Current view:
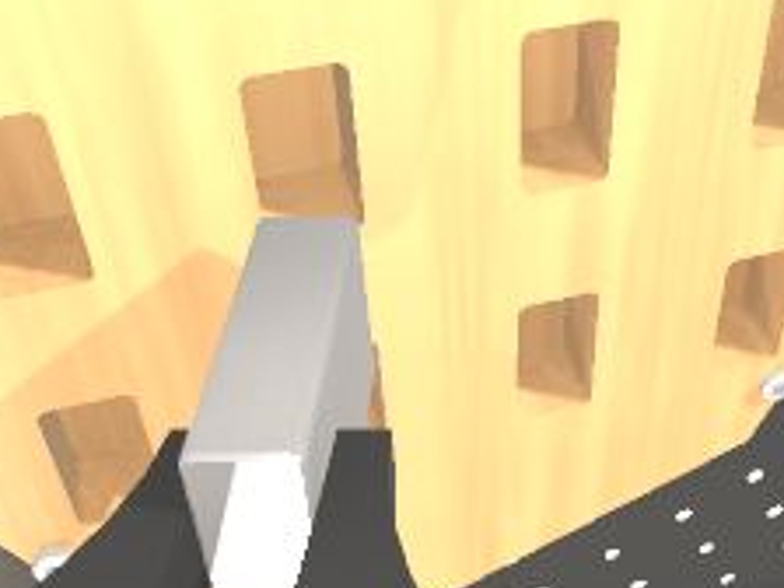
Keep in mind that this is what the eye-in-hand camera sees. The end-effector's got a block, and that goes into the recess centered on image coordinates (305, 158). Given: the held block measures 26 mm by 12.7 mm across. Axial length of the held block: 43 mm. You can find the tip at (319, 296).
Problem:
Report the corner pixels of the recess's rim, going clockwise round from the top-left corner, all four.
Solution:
(236, 78), (348, 60), (366, 228), (267, 247)

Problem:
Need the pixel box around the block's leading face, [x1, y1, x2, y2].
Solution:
[261, 217, 371, 367]

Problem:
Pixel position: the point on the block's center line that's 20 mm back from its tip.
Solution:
(294, 399)

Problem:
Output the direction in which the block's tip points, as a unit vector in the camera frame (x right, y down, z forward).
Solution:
[0.00, -0.62, 0.78]

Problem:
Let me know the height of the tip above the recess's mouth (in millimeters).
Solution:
7.8

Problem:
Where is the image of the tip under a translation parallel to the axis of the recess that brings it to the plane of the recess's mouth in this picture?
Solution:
(308, 257)

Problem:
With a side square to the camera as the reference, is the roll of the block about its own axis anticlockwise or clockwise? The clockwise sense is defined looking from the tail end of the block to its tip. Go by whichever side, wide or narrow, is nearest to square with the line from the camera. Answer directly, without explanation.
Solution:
anticlockwise

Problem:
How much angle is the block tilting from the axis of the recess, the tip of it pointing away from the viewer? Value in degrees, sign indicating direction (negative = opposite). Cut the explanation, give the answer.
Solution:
+9

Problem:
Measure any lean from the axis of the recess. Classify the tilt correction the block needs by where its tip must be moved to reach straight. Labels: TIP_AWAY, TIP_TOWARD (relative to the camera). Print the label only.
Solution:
TIP_TOWARD

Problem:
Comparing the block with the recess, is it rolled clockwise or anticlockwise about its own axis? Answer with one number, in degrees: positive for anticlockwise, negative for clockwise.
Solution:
0

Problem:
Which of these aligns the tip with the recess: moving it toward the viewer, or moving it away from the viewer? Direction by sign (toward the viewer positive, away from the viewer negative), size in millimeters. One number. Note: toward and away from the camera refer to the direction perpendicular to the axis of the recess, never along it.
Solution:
+16.3

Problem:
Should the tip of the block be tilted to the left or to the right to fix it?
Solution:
The tip should be tilted to the left.

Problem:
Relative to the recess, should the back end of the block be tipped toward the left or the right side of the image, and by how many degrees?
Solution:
Toward the right side, 18 degrees
